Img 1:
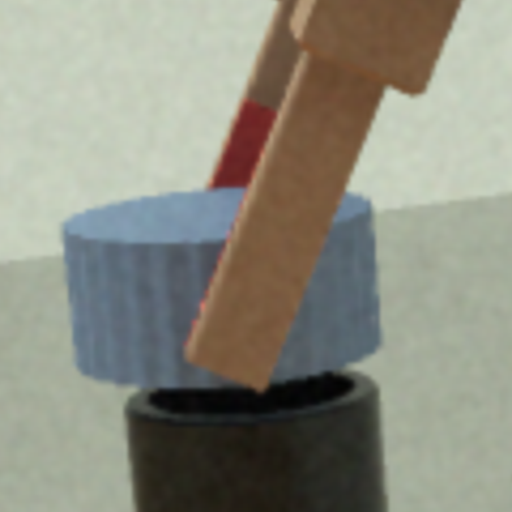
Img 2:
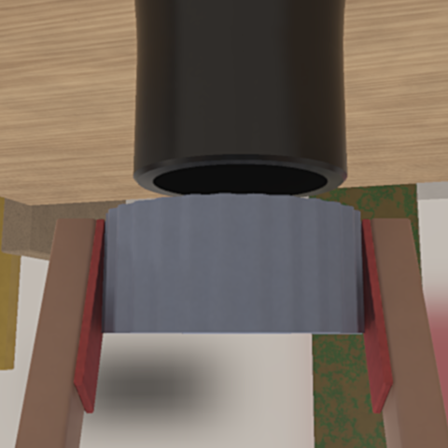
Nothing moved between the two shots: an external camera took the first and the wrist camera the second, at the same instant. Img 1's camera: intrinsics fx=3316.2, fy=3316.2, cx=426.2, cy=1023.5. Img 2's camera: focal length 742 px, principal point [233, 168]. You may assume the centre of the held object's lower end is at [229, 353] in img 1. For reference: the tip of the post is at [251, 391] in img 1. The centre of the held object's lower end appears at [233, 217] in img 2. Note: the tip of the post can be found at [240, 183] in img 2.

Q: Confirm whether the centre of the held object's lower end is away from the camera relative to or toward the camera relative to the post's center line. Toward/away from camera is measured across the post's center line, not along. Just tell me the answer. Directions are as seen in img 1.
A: away
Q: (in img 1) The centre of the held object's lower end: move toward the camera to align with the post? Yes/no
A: yes
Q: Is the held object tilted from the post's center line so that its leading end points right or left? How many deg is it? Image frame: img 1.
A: 0°
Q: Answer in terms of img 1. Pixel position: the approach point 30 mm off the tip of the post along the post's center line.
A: [232, 162]
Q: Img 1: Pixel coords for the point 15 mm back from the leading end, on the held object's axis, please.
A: [219, 239]
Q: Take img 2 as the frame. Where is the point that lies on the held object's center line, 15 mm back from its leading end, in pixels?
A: [233, 311]
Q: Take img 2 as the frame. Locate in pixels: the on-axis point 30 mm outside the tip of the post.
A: [240, 377]
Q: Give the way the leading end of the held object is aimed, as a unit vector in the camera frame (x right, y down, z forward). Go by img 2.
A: [0.00, -0.98, 0.22]
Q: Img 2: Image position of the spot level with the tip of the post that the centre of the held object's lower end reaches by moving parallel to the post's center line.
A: [233, 186]
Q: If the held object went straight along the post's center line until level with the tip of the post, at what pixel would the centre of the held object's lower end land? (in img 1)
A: [232, 391]
